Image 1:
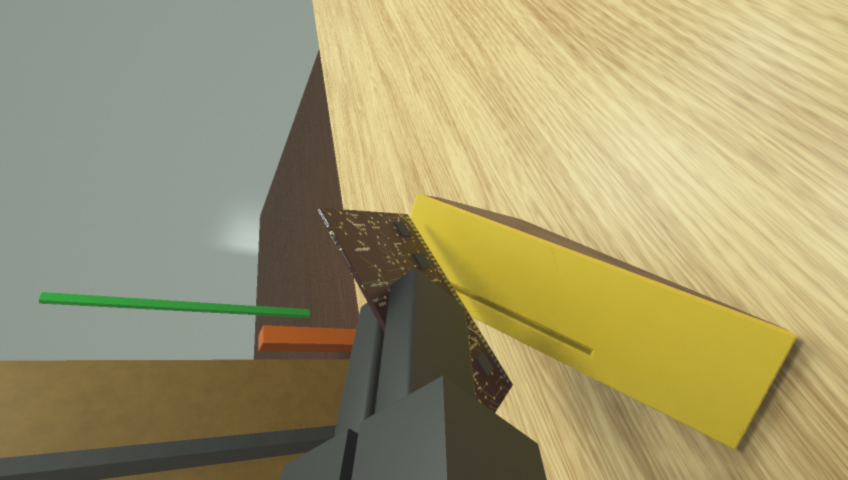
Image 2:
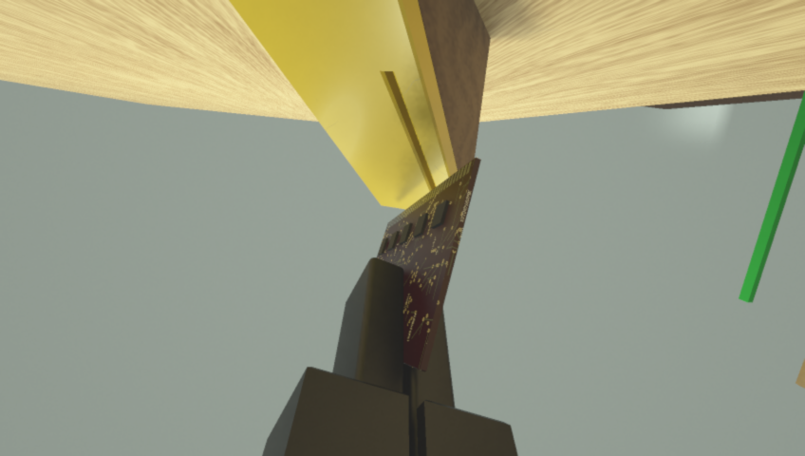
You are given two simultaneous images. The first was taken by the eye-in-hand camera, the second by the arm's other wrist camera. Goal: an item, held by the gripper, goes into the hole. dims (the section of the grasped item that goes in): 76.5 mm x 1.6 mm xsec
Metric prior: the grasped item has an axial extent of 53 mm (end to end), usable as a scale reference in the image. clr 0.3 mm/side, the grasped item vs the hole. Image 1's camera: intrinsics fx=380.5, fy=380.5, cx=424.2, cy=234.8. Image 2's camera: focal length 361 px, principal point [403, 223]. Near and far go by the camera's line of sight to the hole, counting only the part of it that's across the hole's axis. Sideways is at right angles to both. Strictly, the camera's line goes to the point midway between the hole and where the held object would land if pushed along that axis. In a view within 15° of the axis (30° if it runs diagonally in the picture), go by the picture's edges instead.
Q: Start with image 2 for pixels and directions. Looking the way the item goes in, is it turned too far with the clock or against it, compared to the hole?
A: With it

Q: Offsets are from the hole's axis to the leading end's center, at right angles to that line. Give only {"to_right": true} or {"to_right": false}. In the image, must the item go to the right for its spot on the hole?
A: {"to_right": false}

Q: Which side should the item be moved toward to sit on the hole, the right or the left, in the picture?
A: left

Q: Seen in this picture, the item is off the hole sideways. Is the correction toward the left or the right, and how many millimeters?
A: Toward the left, 3.7 mm

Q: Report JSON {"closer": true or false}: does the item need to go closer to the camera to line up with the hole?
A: {"closer": true}

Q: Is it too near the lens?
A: No

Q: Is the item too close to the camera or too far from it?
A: Too far
